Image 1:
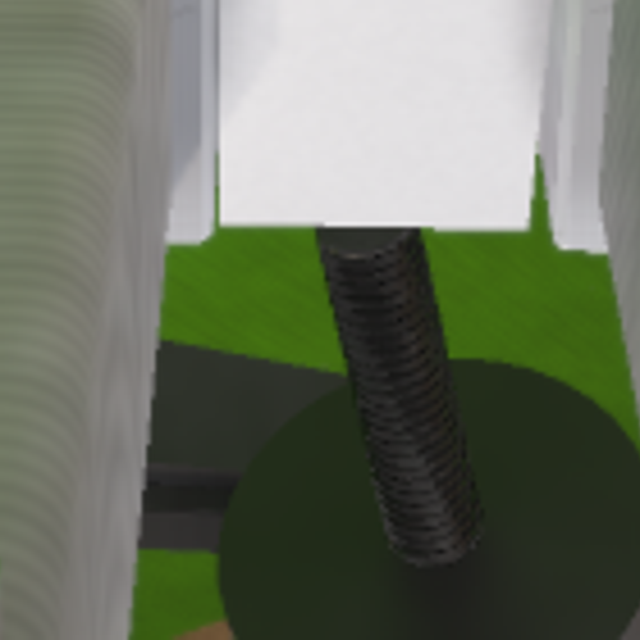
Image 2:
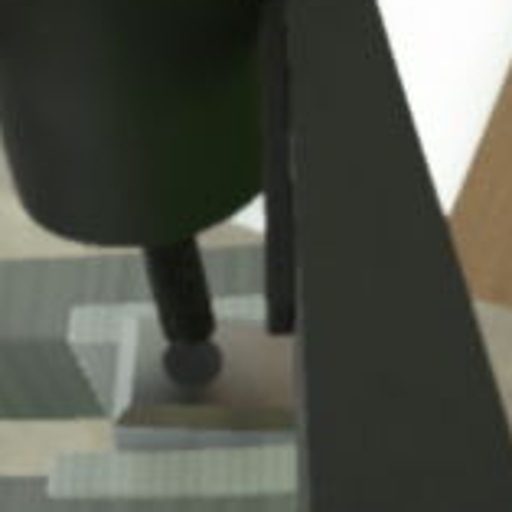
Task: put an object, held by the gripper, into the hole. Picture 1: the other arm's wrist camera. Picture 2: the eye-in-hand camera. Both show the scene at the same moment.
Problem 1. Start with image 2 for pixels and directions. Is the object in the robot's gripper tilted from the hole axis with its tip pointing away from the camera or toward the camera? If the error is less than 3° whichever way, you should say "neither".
toward
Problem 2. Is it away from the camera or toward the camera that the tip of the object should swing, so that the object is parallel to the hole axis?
away
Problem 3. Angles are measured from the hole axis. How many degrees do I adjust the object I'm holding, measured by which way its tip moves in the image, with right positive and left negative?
-8.0°
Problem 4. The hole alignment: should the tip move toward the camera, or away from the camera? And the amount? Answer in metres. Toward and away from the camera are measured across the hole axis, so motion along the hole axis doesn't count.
away, 0.0003 m
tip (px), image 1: (364, 215)
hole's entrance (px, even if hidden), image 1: (374, 122)
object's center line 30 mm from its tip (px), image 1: (451, 601)
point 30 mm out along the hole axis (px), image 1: (358, 463)
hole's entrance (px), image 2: (192, 360)
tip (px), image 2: (189, 329)
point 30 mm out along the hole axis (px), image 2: (186, 197)
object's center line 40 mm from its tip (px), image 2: (116, 18)
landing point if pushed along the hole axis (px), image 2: (191, 363)
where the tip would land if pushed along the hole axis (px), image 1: (368, 124)
